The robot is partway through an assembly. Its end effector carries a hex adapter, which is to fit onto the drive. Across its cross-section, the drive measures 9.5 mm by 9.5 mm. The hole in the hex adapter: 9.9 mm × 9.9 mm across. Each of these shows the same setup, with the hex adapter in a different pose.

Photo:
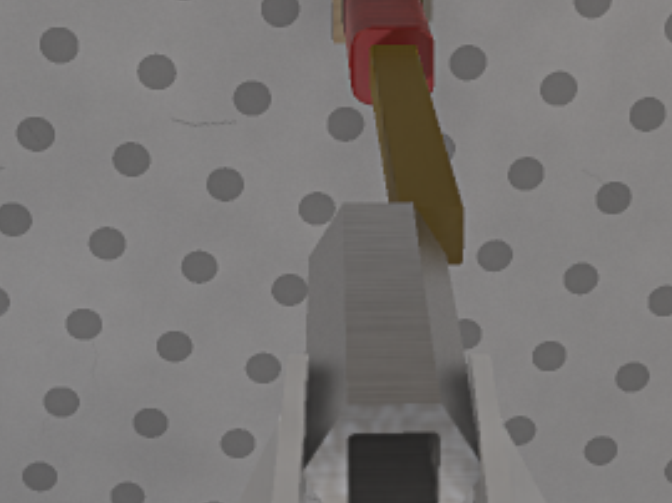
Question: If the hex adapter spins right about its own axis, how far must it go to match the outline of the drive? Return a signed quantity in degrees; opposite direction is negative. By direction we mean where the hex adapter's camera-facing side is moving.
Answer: 0

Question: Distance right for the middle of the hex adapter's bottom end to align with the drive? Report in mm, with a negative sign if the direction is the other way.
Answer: 8.1

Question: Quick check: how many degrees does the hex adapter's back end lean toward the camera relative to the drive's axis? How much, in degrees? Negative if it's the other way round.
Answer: -1
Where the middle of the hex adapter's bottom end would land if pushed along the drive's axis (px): (376, 248)

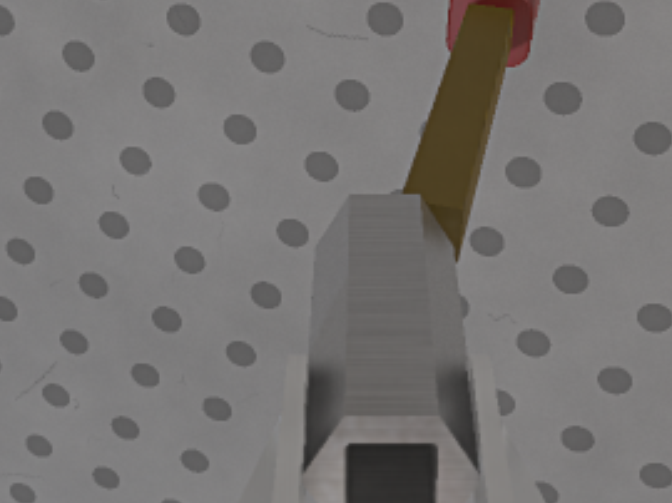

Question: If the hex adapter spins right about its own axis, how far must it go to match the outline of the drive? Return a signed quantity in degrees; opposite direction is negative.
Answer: 3

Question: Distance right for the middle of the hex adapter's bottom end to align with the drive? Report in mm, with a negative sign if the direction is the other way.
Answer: 5.4

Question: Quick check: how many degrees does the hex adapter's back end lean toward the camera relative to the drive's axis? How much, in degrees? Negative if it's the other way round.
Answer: 5
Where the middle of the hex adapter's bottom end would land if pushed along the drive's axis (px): (391, 225)

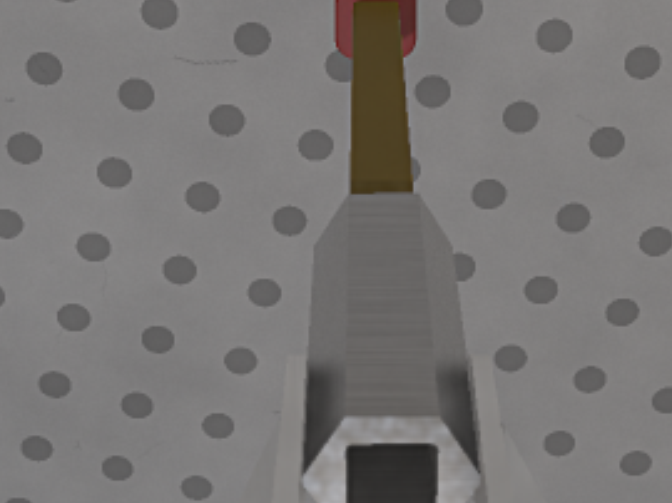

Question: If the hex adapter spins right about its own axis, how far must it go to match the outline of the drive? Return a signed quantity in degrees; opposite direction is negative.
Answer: 0

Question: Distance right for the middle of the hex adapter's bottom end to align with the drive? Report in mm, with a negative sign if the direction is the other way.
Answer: -0.1

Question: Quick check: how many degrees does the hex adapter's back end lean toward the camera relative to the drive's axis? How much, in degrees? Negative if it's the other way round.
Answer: 0
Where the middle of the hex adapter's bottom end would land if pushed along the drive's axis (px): (382, 206)

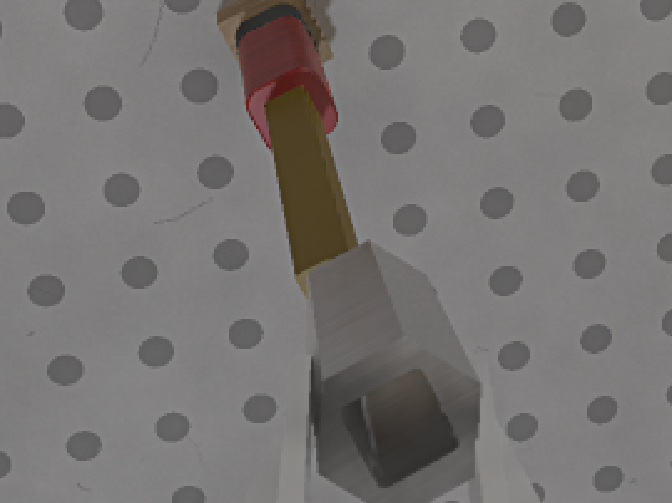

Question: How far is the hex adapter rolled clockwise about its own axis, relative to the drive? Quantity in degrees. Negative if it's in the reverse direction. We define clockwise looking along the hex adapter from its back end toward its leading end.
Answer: 0

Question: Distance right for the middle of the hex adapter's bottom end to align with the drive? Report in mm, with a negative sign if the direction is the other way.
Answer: -3.7

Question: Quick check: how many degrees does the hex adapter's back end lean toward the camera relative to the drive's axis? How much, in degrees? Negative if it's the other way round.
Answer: 16
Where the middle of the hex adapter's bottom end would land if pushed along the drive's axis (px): (353, 262)

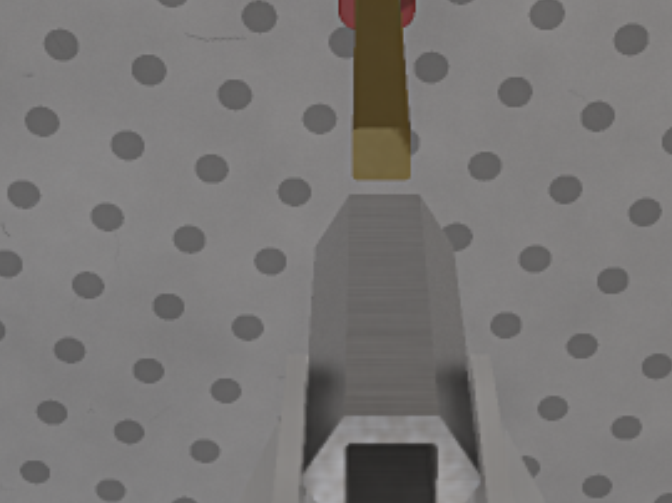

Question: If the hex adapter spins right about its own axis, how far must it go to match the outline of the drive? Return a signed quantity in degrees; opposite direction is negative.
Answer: 0

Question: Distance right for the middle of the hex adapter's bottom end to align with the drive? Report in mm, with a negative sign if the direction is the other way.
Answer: 0.0

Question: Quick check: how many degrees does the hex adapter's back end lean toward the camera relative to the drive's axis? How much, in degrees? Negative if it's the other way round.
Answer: 0
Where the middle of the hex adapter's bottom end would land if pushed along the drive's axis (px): (381, 154)

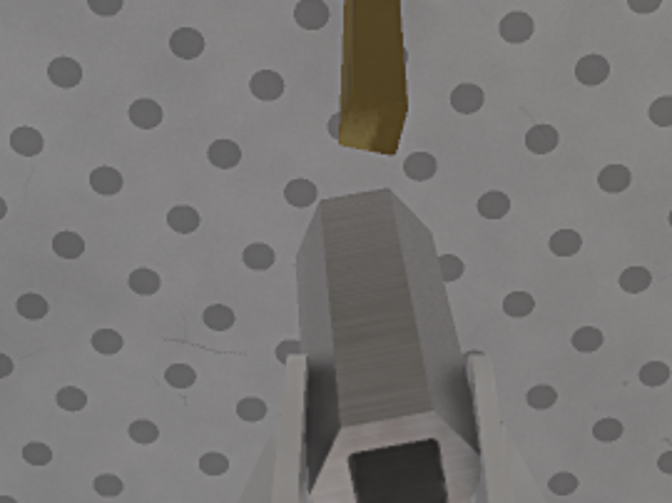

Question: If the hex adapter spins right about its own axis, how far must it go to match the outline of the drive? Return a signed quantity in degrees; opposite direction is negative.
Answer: 22

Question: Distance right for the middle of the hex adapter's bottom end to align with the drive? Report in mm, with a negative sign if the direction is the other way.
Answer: 1.6

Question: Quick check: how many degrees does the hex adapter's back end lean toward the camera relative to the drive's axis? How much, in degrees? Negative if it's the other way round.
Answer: -1
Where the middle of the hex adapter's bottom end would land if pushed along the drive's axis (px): (363, 164)
